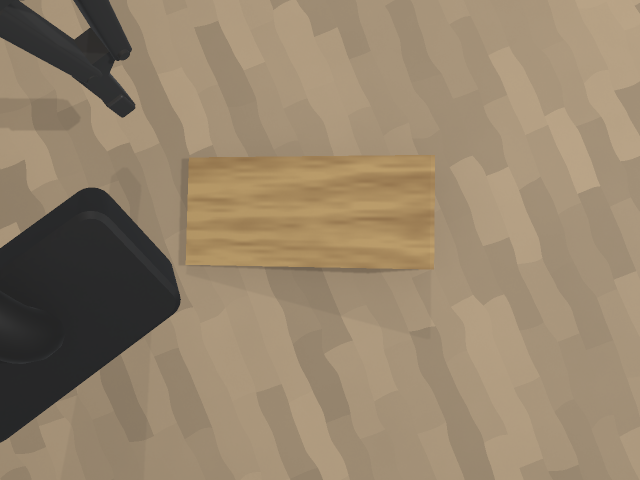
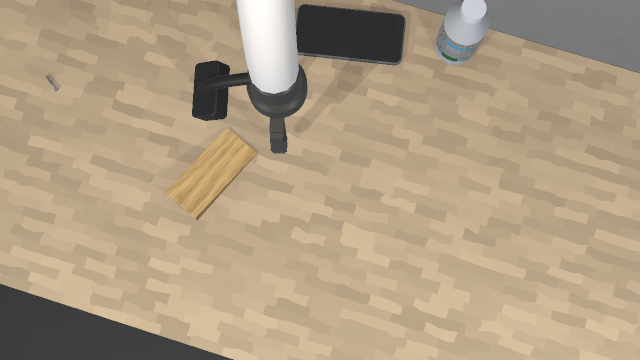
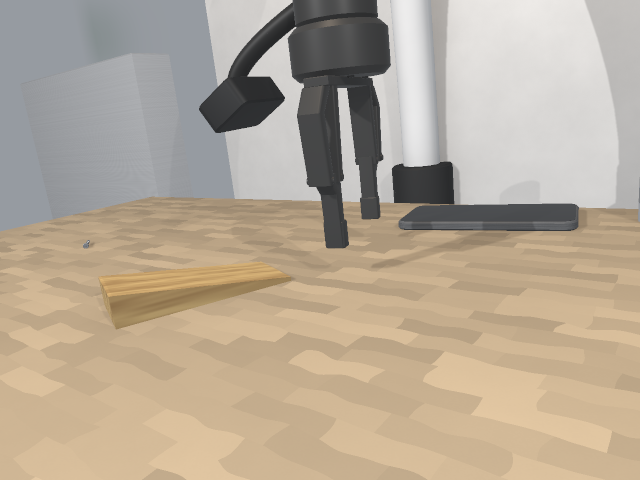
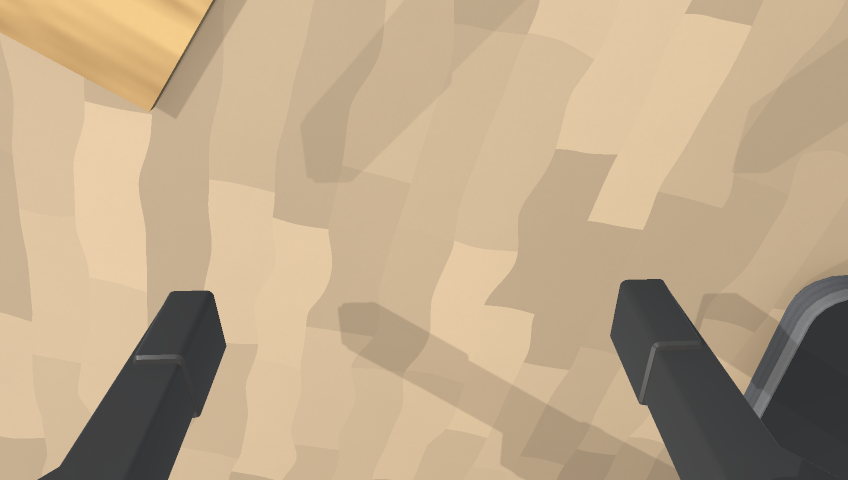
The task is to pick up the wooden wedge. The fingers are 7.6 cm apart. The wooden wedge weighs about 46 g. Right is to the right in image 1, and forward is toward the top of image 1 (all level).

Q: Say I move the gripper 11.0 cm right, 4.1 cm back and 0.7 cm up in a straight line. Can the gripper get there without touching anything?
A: Yes
